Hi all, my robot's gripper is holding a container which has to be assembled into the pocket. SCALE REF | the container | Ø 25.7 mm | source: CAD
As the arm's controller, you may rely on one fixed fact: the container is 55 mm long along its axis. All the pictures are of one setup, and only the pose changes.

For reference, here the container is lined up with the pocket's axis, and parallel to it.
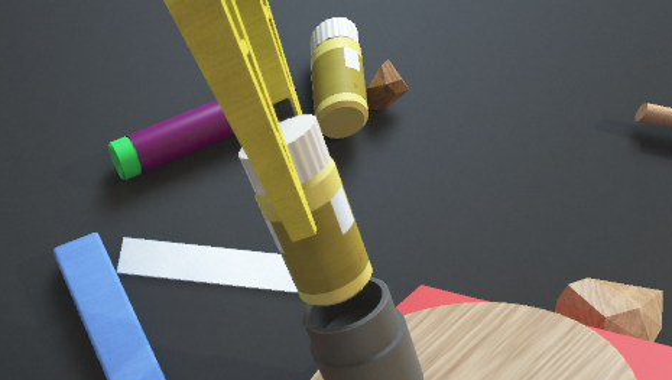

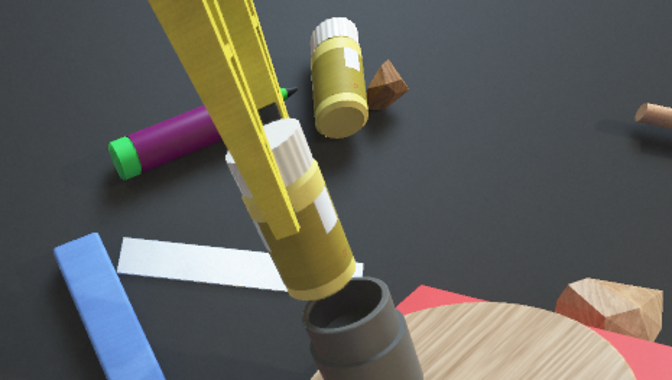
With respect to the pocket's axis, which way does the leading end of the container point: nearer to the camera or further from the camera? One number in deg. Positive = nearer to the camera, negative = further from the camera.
-2

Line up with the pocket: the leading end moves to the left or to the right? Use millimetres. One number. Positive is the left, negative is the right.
-3.7

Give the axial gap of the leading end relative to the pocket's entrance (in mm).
7.2 mm

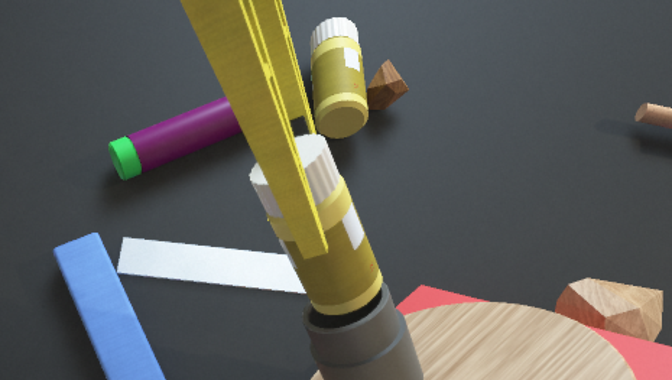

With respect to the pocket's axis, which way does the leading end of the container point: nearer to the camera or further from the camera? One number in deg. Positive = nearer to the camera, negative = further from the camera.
-5

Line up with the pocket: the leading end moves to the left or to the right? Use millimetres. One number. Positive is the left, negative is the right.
2.6

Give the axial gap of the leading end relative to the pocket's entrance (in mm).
1.2 mm

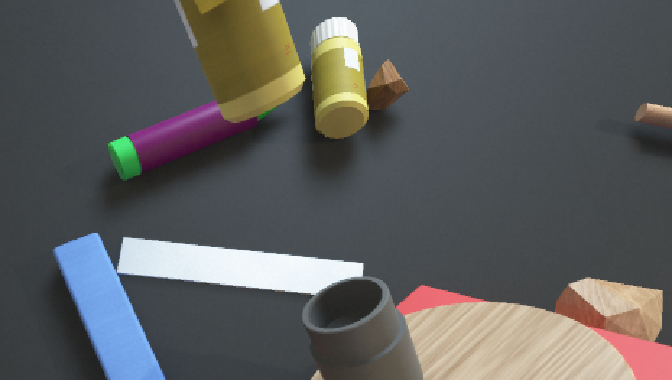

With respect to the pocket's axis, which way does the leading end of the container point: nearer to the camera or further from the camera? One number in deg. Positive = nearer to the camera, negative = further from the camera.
5

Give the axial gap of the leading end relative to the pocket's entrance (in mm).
70.5 mm

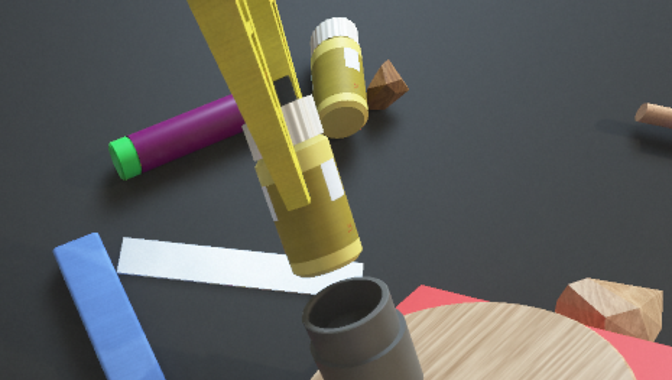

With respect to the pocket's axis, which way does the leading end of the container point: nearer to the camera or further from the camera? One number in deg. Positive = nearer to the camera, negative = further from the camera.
16

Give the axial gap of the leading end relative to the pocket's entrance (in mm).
10.0 mm

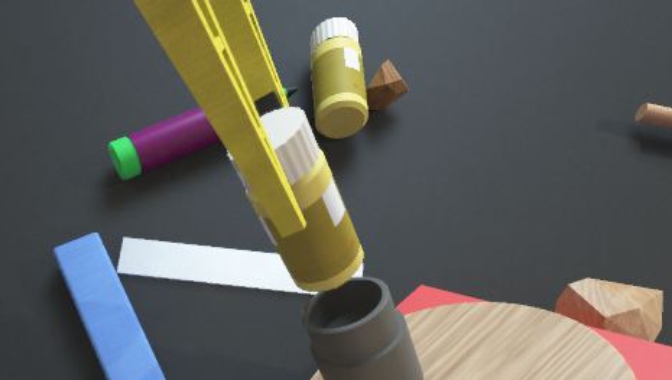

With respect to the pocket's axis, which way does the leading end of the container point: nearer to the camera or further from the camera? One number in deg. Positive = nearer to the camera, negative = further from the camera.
-9

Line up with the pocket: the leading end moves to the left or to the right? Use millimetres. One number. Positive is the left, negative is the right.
-0.3

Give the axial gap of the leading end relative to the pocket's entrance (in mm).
11.2 mm

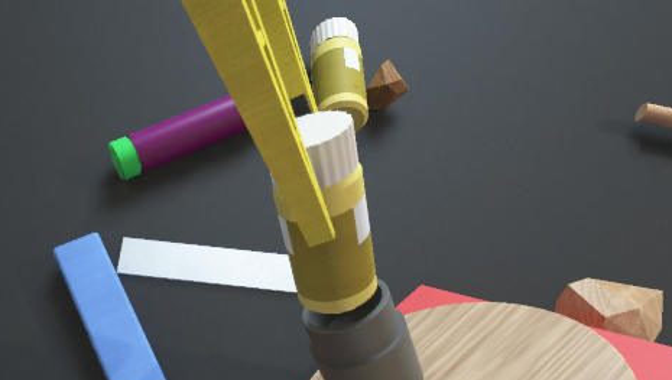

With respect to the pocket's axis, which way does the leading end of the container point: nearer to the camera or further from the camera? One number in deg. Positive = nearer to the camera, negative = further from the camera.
-4

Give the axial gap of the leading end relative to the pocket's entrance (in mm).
9.5 mm

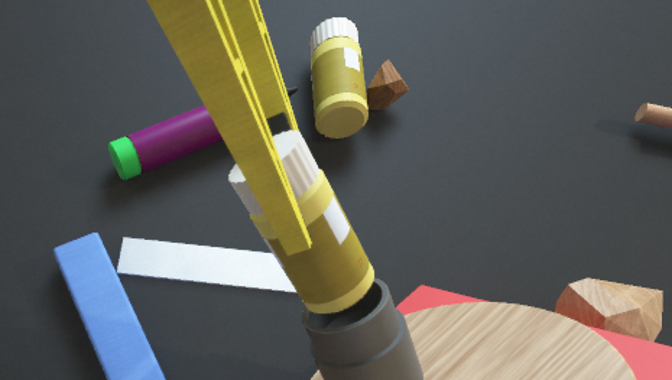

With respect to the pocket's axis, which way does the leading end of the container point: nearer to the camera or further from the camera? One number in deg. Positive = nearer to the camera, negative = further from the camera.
-2

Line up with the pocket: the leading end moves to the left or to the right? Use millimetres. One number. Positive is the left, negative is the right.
0.7

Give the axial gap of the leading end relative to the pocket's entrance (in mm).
5.0 mm
